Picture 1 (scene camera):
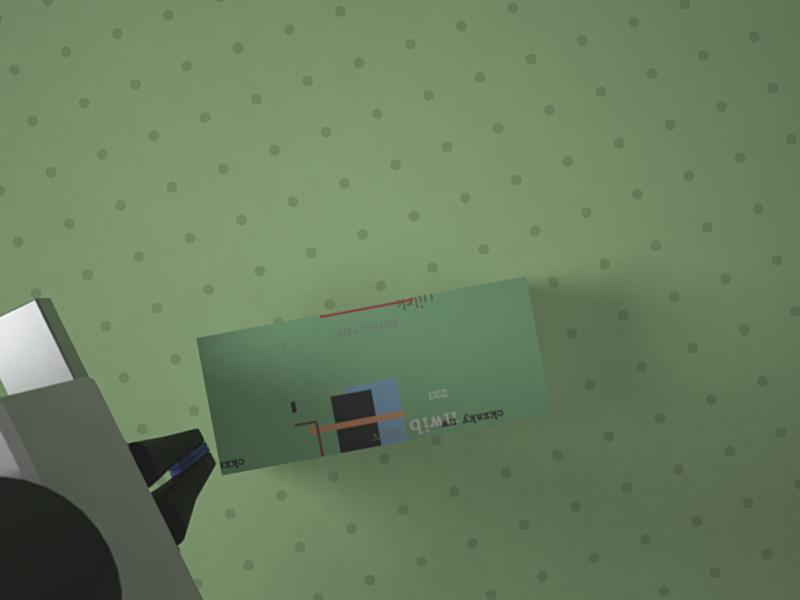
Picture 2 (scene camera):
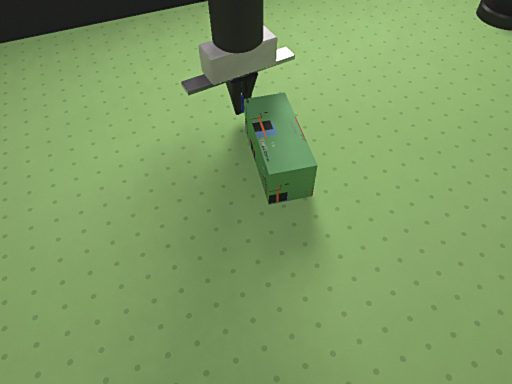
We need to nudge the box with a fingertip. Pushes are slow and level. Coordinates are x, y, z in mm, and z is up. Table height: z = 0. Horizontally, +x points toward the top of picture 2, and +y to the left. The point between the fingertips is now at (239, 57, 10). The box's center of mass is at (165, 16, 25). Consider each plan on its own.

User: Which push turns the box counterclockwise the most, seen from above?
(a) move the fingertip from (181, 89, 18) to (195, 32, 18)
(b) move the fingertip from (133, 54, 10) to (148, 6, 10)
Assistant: (b)

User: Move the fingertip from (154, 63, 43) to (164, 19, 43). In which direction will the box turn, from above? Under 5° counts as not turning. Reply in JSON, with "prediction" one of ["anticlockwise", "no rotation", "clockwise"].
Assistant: {"prediction": "no rotation"}

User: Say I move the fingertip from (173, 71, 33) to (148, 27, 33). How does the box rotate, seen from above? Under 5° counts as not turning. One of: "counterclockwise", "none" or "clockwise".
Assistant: counterclockwise

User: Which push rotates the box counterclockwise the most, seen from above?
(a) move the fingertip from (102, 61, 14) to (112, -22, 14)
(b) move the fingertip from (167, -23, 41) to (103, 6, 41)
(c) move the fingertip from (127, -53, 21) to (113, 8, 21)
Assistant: (a)

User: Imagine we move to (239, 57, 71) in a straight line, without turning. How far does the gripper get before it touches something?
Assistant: All the way

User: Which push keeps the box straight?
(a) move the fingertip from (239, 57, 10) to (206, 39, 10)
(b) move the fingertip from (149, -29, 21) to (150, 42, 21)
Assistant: (a)

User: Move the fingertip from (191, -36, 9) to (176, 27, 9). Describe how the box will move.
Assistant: It slides, and turns counterclockwise by about 35° (seen from above).

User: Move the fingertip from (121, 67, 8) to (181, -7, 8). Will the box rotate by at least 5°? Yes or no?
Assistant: Yes

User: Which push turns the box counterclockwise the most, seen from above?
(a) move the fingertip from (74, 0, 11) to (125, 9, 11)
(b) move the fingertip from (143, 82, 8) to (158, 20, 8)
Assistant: (b)

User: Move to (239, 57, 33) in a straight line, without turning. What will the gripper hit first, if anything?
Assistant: Nothing

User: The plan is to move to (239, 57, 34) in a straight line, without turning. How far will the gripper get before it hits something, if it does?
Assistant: All the way
